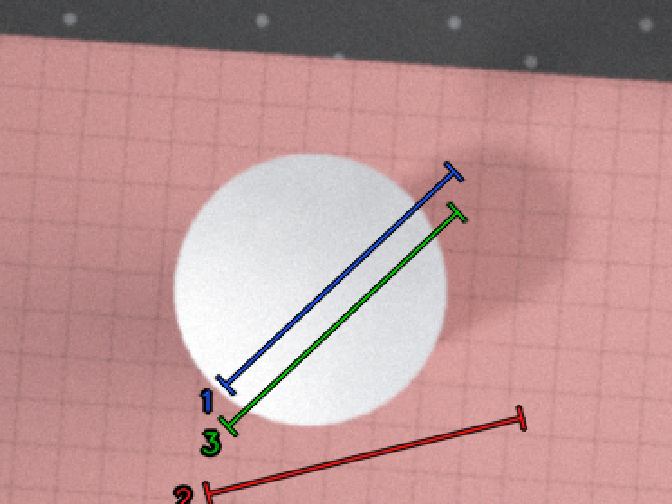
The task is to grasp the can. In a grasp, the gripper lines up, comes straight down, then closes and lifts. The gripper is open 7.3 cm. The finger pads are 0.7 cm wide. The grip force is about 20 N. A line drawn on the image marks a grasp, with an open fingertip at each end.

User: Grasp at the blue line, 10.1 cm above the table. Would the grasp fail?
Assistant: No.
